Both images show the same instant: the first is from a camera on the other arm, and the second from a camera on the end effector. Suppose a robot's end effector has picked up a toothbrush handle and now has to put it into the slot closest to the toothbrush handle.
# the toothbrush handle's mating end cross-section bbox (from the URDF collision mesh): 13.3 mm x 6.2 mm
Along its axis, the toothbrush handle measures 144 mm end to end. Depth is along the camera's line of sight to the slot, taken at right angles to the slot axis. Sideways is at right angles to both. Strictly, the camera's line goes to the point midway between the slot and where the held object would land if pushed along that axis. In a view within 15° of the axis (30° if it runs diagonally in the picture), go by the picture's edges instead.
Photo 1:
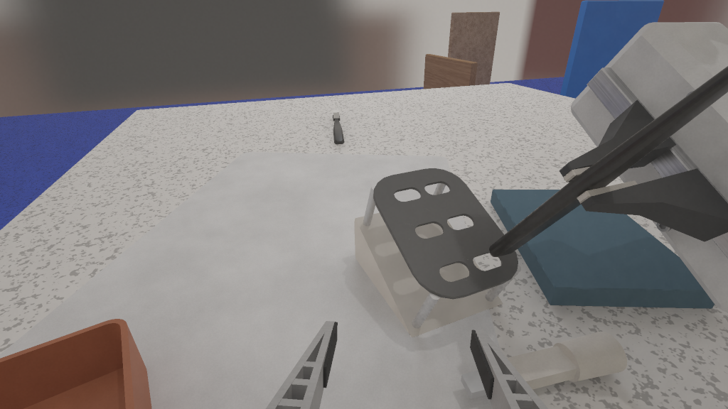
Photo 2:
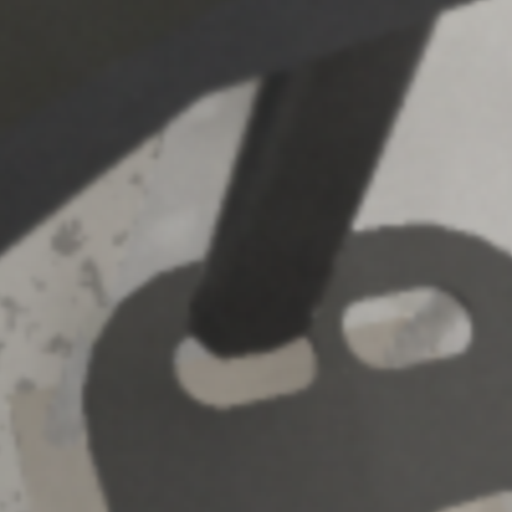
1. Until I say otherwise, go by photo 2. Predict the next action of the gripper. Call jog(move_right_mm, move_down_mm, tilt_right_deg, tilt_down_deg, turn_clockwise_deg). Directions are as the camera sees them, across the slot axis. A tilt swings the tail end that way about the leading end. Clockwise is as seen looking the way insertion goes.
jog(2.1, -1.0, 4, 10, -2)
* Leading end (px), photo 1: [497, 252]
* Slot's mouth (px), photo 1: [487, 260]
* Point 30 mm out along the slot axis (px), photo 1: [515, 224]
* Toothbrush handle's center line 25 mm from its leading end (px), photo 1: [527, 229]
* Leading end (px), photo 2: [242, 341]
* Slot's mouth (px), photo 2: [248, 359]
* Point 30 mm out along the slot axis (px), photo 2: [330, 236]
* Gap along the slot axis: 6.4 mm
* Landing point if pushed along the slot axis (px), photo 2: [228, 364]
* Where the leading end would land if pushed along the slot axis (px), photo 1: [491, 259]
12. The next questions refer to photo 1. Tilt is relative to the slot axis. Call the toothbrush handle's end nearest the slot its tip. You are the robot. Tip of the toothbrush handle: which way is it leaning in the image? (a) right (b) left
b
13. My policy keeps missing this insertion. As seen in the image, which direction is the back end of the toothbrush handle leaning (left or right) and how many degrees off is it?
Right, 9 degrees
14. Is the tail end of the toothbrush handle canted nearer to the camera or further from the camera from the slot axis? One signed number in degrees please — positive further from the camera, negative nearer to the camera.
-5
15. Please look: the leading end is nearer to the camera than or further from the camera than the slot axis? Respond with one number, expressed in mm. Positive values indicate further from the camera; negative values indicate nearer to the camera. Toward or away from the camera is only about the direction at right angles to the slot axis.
2.1
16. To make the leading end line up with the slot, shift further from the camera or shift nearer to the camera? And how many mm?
2.1 mm nearer
